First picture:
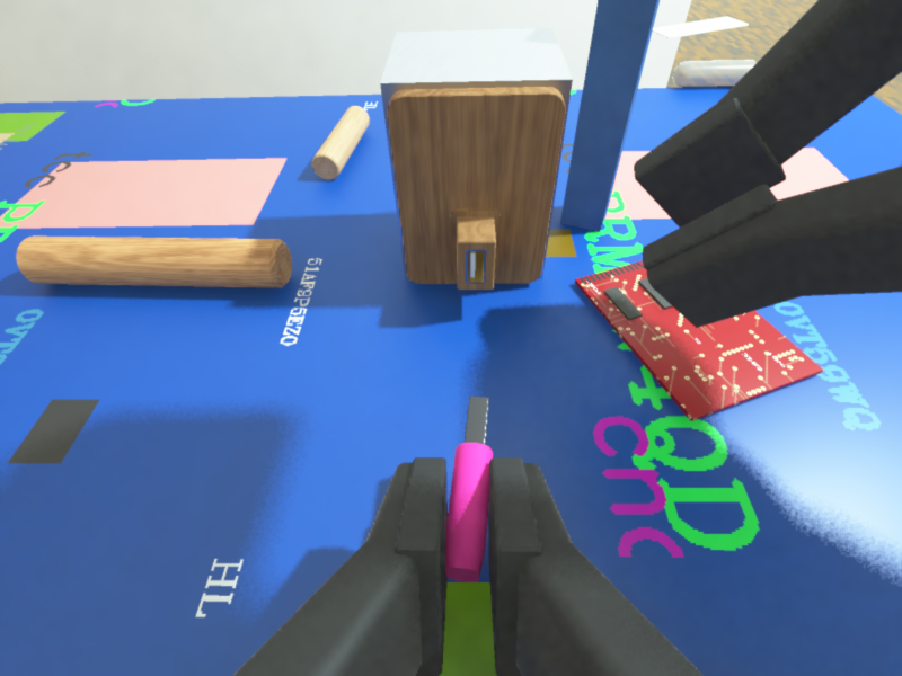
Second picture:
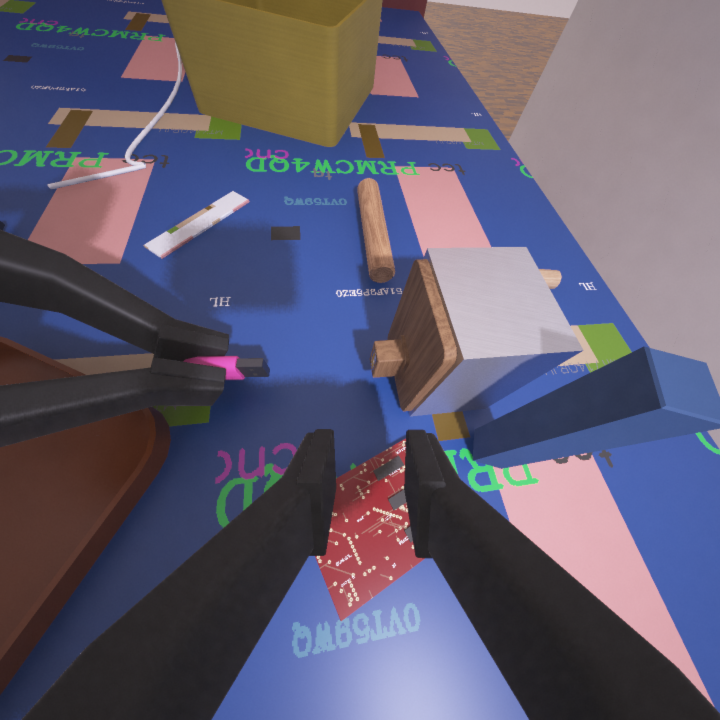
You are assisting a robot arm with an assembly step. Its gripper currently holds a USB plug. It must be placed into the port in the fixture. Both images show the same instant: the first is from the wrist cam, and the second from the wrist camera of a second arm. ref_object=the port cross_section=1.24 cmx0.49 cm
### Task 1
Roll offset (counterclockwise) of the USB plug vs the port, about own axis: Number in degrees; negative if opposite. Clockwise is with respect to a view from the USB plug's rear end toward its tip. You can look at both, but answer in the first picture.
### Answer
0.1
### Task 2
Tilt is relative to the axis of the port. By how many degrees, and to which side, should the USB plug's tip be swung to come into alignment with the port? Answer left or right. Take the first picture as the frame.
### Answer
6.1 degrees, left
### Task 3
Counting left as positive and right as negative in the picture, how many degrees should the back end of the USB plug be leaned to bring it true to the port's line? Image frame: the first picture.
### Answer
-6.1°
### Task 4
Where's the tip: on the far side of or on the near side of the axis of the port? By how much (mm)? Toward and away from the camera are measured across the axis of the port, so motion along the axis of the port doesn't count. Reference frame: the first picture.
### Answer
0.0 mm
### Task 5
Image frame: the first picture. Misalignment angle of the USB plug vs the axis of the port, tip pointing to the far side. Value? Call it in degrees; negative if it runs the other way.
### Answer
-4.4
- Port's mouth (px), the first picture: [475, 267]
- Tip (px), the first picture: [479, 409]
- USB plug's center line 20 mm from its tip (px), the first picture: [470, 492]
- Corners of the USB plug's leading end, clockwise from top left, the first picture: [469, 395], [489, 396], [487, 421], [469, 420]
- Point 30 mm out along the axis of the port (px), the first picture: [477, 339]
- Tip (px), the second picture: [266, 367]
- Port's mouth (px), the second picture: [373, 360]
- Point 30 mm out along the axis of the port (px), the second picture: [313, 364]
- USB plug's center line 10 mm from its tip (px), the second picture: [245, 368]
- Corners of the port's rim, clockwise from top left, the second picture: [374, 349], [375, 358], [372, 369], [371, 361]
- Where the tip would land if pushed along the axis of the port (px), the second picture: [373, 360]
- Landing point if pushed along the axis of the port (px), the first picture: [475, 267]
